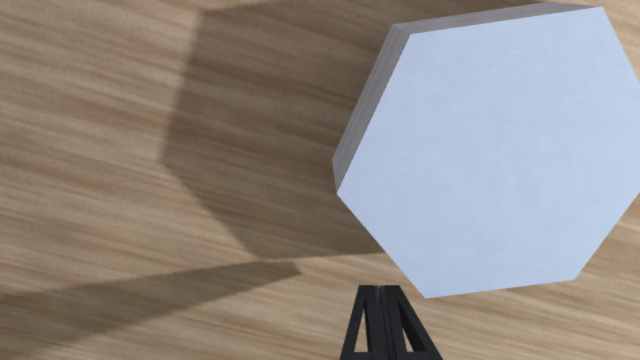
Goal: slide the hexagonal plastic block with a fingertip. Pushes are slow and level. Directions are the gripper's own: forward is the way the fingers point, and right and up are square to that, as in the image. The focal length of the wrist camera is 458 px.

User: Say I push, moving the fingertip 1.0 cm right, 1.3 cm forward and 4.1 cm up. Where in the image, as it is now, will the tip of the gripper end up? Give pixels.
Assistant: (427, 155)

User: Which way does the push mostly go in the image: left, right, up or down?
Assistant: up

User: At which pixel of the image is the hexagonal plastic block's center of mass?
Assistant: (484, 154)

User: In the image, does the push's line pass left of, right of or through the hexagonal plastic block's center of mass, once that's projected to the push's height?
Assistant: Left of it

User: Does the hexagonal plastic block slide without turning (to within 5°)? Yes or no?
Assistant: No

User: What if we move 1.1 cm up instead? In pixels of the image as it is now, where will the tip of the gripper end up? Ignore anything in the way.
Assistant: (382, 267)
